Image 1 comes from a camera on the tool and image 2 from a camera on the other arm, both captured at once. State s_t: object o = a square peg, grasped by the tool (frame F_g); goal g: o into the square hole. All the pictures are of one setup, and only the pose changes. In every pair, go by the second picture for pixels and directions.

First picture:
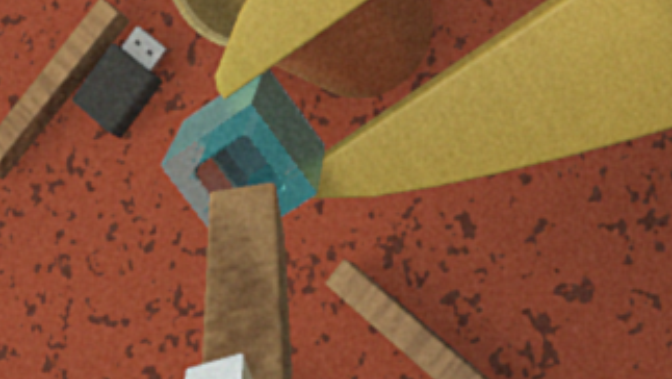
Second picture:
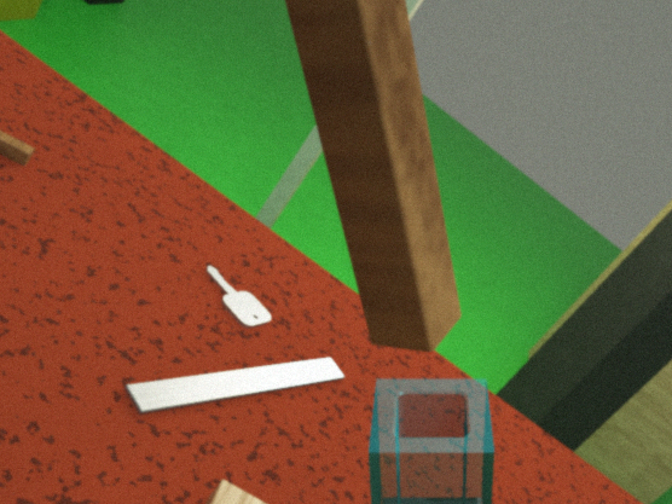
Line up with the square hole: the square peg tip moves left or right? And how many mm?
Right, 2.0 mm
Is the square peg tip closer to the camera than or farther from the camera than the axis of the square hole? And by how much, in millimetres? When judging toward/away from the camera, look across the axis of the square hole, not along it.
Closer, 2.2 mm
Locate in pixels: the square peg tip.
[416, 328]

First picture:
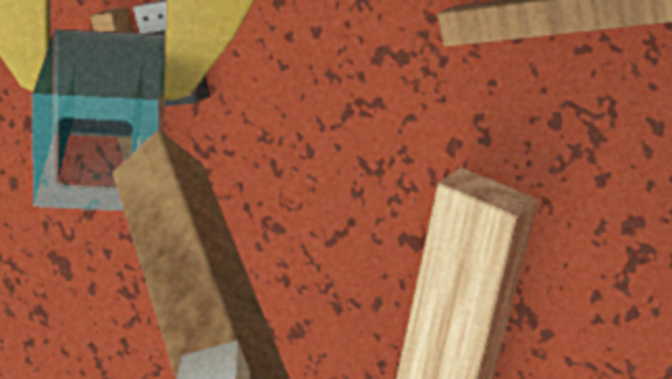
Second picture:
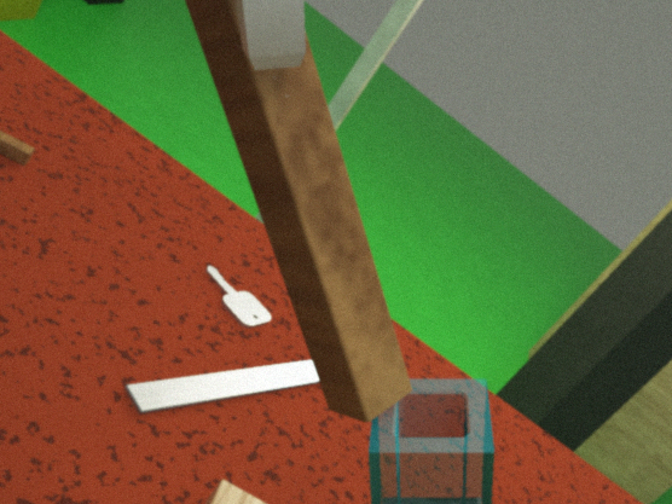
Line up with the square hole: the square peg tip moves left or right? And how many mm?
Right, 8.8 mm
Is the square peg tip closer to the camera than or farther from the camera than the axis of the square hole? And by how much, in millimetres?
Farther, 1.6 mm
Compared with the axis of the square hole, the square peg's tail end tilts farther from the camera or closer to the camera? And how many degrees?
Farther, 8°
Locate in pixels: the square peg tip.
[370, 399]

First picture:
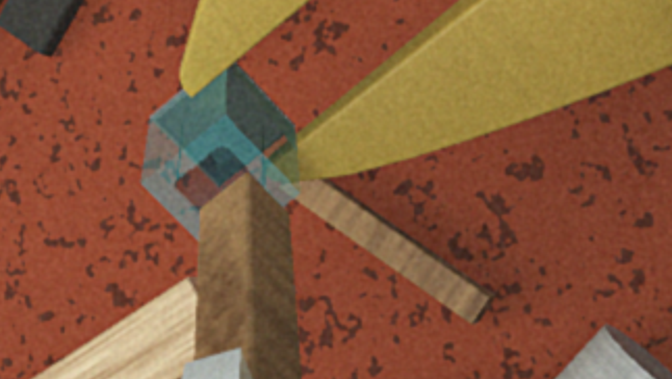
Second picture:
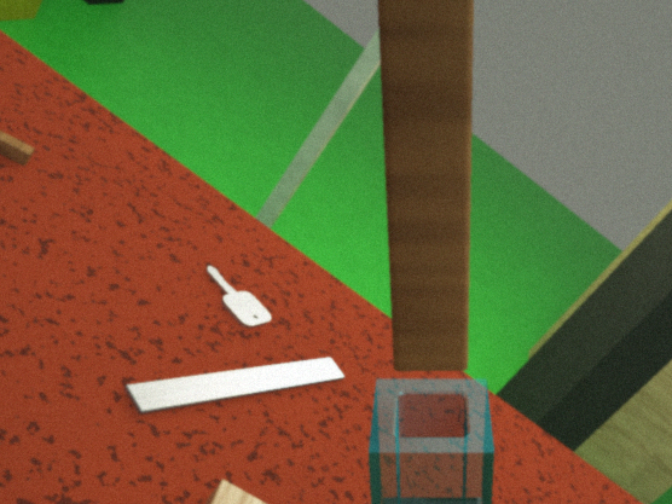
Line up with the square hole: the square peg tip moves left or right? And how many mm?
Right, 0.1 mm
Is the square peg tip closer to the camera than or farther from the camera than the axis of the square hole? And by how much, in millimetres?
Closer, 4.7 mm
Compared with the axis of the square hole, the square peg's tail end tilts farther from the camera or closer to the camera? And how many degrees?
0°
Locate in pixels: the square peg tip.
[430, 350]

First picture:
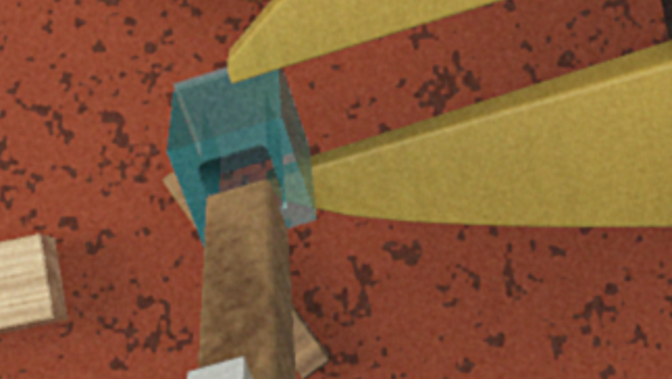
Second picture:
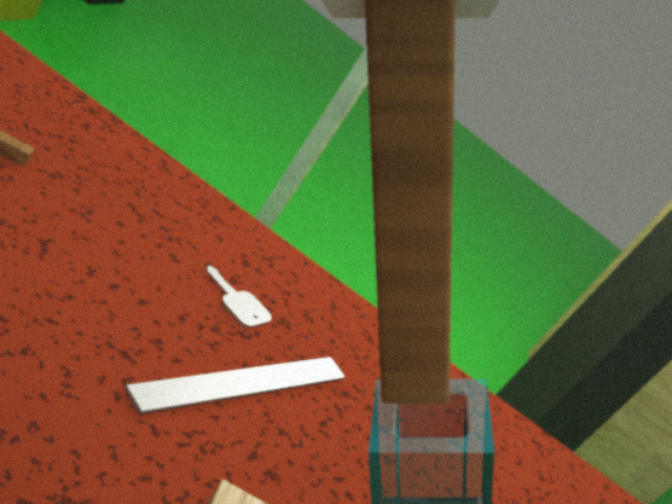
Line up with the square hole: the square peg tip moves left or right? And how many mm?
Right, 2.2 mm
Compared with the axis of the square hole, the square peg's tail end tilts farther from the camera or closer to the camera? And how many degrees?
0°
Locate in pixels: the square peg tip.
[415, 383]
